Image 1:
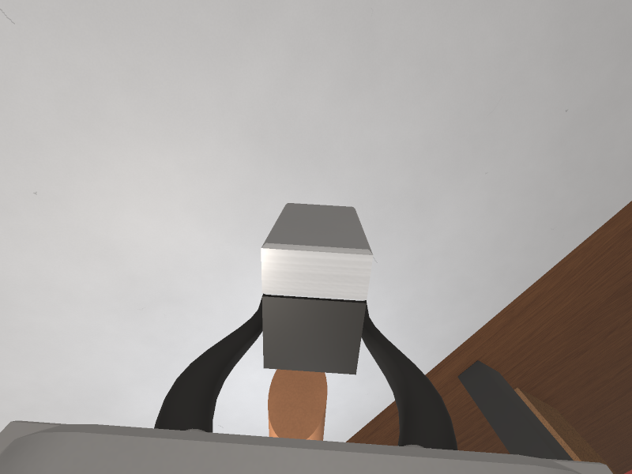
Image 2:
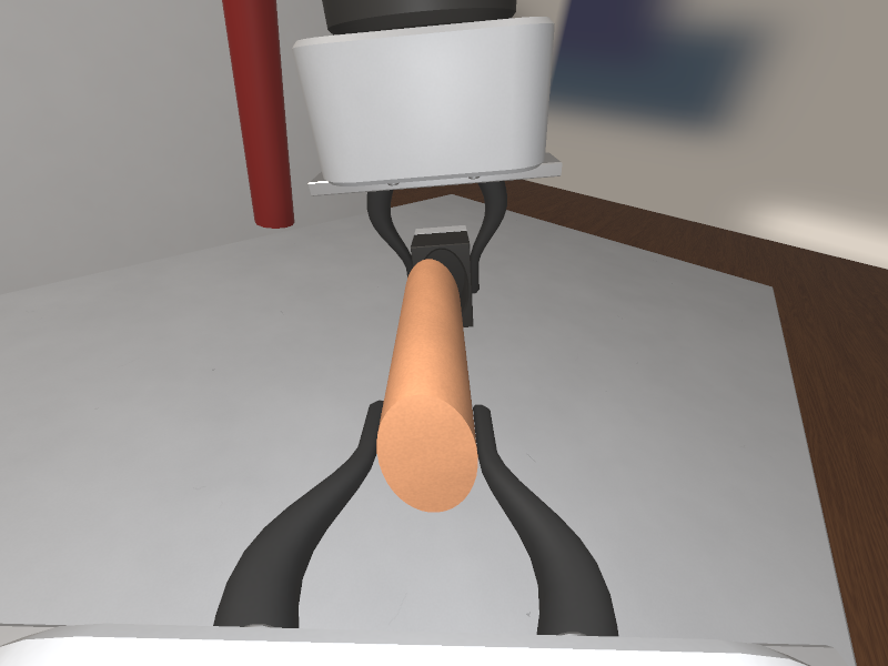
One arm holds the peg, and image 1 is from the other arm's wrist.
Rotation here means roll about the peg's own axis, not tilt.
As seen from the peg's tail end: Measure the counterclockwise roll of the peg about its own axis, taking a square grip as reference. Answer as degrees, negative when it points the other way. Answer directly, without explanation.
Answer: +9
